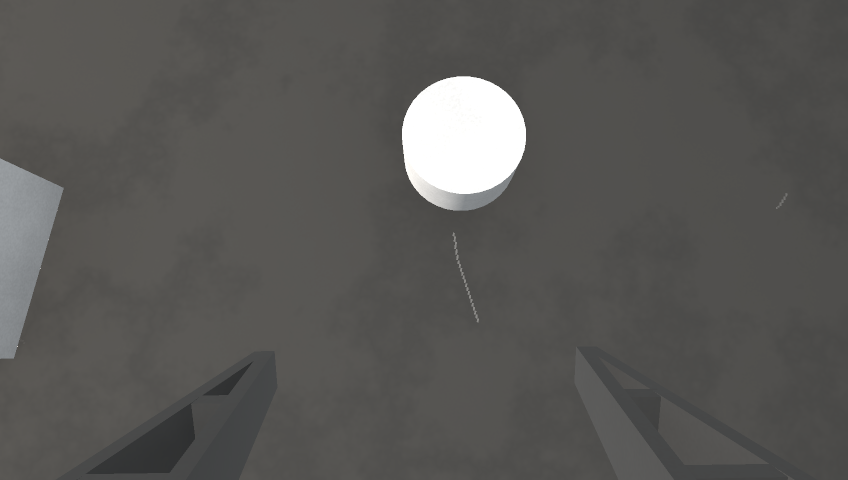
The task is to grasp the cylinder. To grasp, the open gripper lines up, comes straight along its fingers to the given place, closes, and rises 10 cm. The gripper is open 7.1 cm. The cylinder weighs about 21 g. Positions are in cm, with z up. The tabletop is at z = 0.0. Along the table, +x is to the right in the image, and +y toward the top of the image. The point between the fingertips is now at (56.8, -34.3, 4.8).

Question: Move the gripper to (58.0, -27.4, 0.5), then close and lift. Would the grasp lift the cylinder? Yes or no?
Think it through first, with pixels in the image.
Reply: Open fingertips: (353, 151) and (568, 148)
Their height above the table: 0.5 cm
Way in: clear.
The fingers overlap it by 2.0 cm from their tips.
Width at the pads: 3.7 cm
Once gripped, the pads press on it head-on.
Weight: about 21 g
Center of mass: (461, 145)
The pads can hold that.
Answer: Yes
